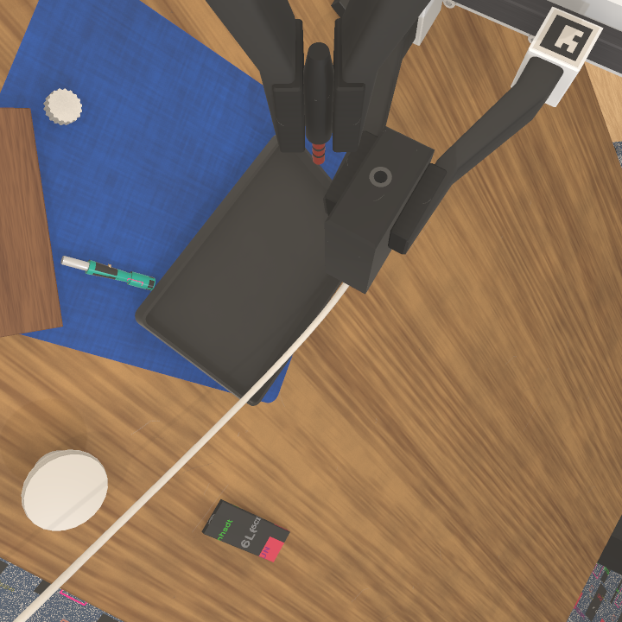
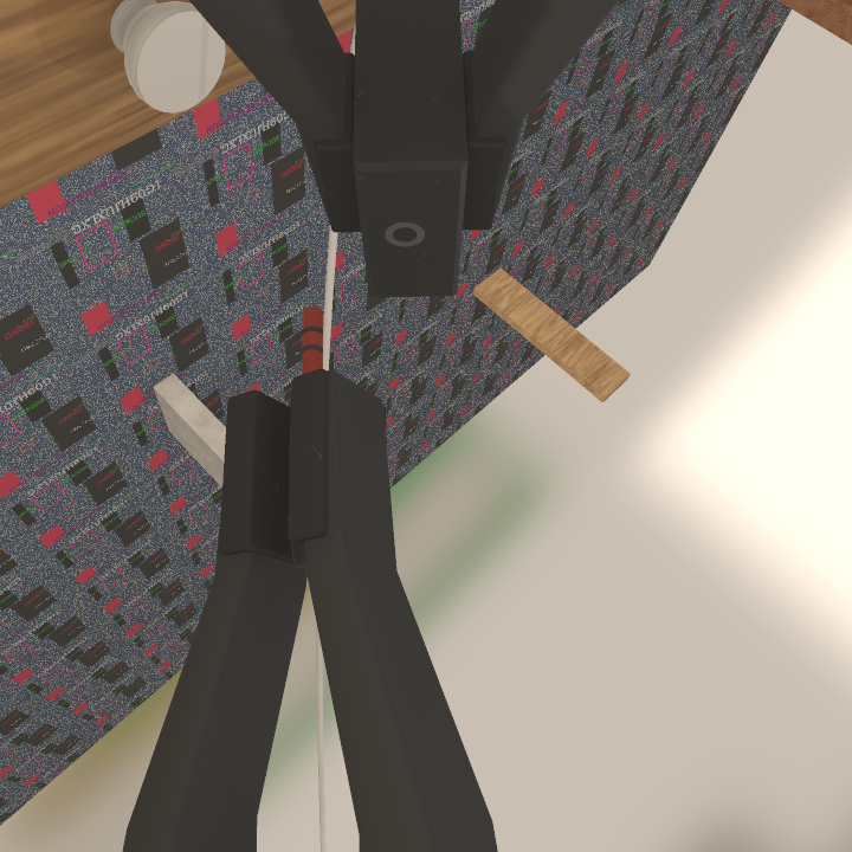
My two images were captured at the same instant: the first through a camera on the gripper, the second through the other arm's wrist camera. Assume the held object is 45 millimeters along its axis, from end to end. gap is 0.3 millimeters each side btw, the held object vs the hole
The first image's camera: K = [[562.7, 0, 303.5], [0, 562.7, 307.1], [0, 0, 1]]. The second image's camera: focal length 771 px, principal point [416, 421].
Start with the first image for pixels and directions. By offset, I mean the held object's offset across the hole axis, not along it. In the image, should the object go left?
No
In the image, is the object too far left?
Yes
